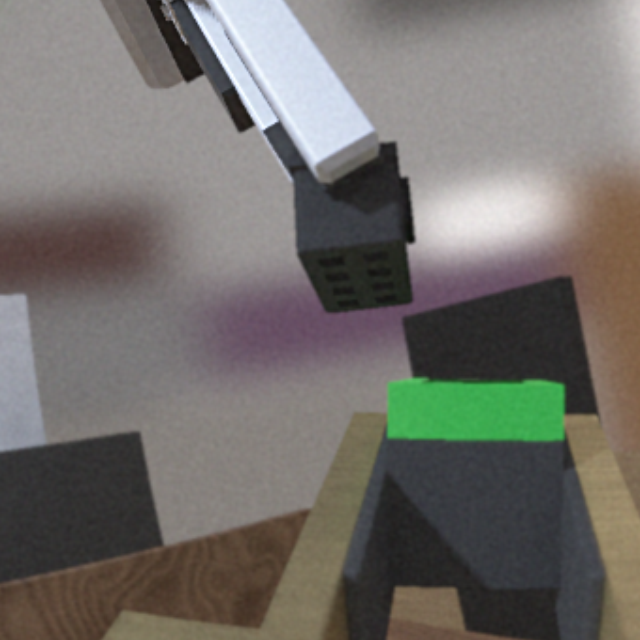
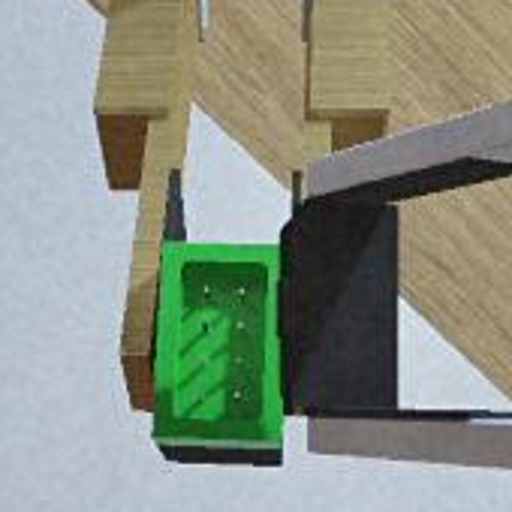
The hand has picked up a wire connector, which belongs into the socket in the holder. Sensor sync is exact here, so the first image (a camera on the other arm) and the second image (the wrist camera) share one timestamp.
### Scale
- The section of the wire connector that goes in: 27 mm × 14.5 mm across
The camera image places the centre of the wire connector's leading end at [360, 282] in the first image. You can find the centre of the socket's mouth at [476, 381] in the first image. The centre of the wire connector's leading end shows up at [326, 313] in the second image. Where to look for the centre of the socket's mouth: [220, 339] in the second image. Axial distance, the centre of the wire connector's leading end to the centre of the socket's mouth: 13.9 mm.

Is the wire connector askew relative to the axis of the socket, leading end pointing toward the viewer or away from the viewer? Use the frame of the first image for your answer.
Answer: toward

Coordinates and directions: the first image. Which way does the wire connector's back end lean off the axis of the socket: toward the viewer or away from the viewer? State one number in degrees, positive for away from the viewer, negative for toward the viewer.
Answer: 13

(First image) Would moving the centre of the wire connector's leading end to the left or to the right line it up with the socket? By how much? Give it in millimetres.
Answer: 16.9 mm right

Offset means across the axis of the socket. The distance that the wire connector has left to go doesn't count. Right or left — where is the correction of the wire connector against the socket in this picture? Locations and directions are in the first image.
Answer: Right

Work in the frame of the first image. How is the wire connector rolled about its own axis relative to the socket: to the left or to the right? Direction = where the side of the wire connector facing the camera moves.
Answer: right

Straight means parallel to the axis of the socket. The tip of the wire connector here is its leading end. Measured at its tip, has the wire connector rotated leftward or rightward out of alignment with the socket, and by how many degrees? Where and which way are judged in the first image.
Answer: Rightward, 8°

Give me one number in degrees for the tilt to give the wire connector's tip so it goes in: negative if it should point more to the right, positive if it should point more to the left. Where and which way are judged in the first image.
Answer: +8°

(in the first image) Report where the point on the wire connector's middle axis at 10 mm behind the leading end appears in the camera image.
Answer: [355, 219]

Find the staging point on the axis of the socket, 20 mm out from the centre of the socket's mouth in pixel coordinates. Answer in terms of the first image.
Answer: [478, 243]

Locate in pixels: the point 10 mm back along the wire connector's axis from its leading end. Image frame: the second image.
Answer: [339, 308]

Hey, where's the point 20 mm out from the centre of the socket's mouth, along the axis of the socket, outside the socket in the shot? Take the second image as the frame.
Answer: [213, 302]

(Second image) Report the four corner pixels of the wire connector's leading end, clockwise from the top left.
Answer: [278, 224], [373, 224], [373, 401], [278, 401]

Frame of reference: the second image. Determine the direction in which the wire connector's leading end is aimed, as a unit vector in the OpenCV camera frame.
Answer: [-0.06, 0.00, 1.00]

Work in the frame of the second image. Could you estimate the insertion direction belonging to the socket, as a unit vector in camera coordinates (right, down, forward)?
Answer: [0.09, 0.23, 0.97]

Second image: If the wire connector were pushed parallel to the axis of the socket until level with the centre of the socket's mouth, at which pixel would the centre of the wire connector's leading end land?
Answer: [323, 338]

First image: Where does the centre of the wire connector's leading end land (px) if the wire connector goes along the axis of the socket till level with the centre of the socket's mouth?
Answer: [358, 378]
